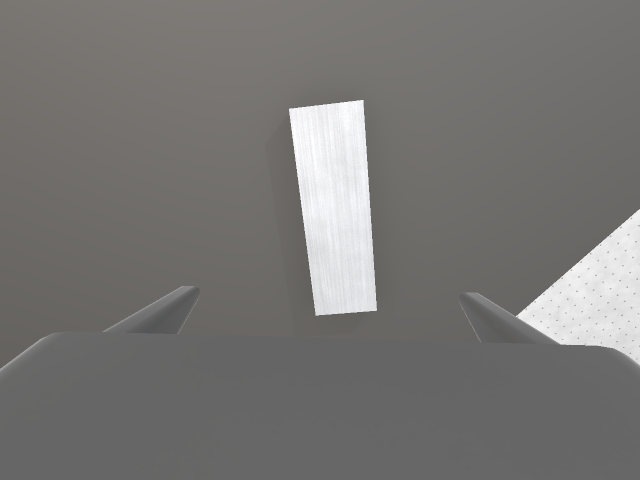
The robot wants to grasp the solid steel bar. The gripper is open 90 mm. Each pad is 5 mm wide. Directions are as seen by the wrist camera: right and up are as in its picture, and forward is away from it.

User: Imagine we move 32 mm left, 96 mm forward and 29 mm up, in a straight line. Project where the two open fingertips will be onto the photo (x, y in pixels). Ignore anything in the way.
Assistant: (202, 222) and (345, 225)

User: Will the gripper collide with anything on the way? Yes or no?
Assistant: No
